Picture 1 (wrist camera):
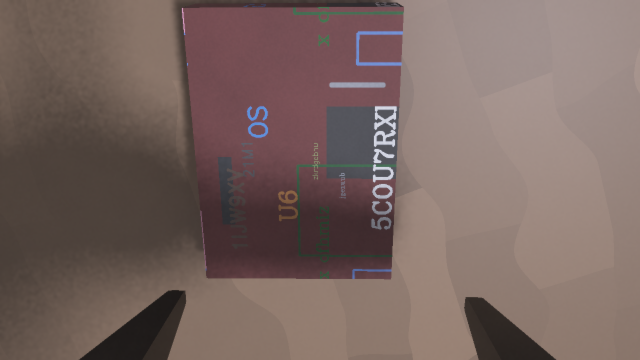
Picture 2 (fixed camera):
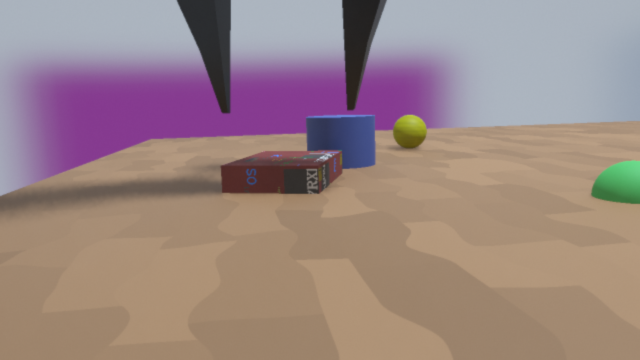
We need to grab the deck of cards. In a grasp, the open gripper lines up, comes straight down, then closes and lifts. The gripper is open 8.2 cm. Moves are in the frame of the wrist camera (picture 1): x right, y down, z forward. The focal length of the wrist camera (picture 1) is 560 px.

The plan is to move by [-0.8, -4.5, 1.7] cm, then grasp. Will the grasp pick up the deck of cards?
No.

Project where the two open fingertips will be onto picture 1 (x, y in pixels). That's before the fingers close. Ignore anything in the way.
[174, 147] and [427, 152]

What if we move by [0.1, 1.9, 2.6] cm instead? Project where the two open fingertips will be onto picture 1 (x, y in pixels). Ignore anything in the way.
[207, 334] and [449, 340]

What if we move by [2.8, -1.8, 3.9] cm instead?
[287, 223] and [513, 228]

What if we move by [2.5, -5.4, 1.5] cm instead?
[274, 118] and [531, 123]

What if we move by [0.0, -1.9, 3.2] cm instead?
[207, 224] and [441, 229]

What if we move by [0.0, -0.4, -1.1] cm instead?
[175, 290] and [475, 297]

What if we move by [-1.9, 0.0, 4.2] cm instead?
[162, 272] and [384, 277]
